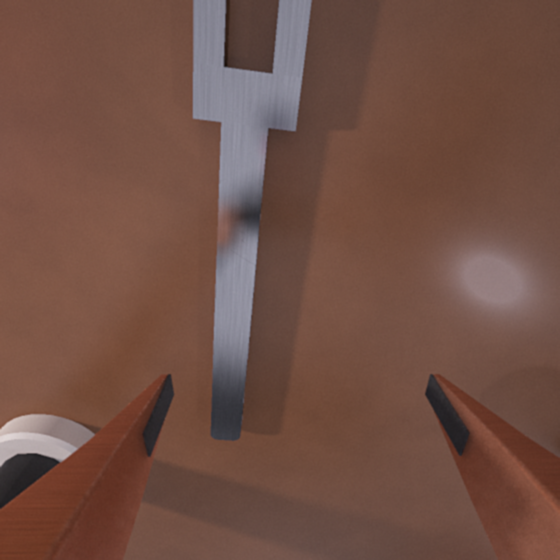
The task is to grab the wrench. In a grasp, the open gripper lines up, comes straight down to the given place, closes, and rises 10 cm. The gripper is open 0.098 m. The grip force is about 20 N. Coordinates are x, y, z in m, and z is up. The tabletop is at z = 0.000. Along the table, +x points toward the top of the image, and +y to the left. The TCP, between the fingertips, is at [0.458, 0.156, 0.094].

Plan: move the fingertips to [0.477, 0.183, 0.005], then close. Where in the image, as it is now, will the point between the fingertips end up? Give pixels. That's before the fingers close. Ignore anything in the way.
[246, 256]

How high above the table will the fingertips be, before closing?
0.005 m

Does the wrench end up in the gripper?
Yes.

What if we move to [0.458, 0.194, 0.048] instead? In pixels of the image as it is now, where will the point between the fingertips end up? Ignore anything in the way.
[221, 320]

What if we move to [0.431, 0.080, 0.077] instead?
[459, 402]

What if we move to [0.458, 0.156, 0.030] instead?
[292, 303]

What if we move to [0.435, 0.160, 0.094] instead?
[290, 427]

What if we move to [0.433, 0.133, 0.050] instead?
[337, 362]

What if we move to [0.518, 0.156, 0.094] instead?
[305, 233]

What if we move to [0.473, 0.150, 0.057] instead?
[309, 303]

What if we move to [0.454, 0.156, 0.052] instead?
[294, 332]
